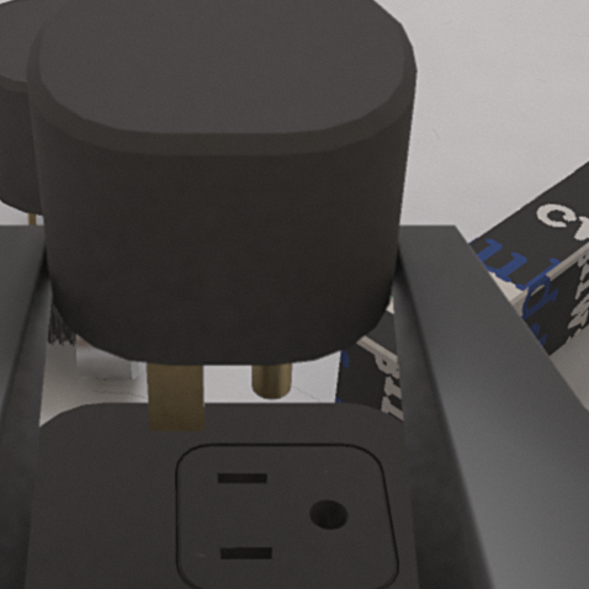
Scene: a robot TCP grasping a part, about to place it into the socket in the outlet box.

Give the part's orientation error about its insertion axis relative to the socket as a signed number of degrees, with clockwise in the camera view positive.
2°

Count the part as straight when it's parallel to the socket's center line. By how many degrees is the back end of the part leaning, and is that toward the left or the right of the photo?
2°, toward the left.

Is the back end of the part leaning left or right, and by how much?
Left, 2°

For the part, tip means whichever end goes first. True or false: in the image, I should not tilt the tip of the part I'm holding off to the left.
False

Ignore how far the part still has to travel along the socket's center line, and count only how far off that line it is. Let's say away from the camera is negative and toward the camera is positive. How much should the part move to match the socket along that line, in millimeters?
-1.3 mm

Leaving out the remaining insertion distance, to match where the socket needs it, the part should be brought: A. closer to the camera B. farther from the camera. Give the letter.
B

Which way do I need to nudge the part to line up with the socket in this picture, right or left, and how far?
Right, 8.8 mm

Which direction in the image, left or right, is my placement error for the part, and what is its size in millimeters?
Left, 8.8 mm

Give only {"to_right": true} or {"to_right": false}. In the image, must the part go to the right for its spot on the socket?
{"to_right": true}

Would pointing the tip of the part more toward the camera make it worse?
No

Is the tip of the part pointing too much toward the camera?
No

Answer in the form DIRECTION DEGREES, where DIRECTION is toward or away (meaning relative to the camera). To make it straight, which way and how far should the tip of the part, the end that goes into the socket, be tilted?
toward 4
